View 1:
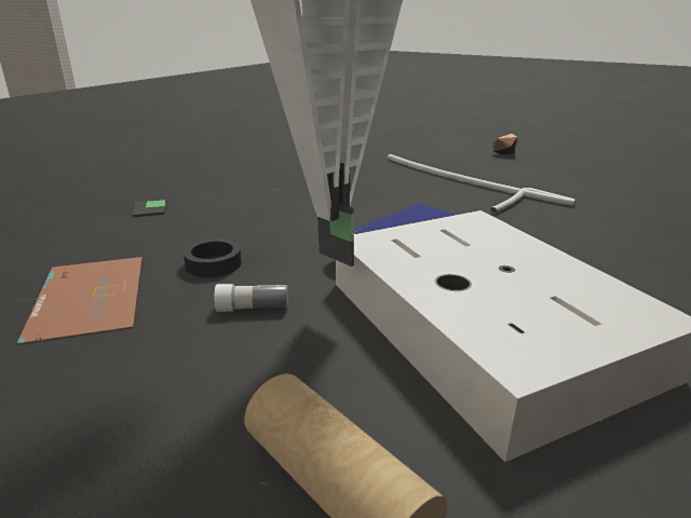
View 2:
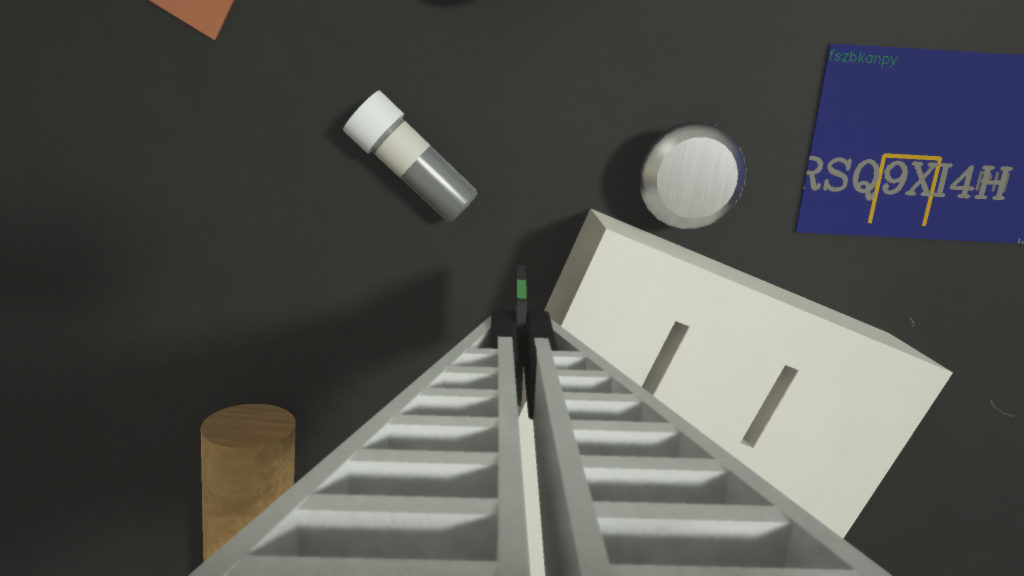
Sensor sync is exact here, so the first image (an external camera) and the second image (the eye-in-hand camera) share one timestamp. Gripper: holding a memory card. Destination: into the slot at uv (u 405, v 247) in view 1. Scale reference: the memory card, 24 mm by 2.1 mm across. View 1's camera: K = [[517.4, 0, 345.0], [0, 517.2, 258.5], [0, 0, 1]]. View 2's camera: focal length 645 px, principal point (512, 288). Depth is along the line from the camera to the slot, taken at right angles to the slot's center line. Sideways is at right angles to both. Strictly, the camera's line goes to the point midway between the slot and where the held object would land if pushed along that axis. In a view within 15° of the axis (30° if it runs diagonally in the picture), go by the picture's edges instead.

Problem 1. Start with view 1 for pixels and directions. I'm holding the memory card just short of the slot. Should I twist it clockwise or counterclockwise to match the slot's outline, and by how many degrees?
Clockwise, 20 degrees.
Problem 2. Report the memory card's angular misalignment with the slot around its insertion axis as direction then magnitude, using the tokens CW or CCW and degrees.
CCW 20
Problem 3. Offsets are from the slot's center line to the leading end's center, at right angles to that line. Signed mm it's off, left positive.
37.3 mm
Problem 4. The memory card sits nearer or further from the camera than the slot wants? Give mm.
Nearer, 19.9 mm.
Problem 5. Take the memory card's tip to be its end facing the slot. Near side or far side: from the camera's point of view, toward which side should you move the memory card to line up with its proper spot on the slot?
Far side
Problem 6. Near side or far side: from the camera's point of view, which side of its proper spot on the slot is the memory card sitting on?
Near side
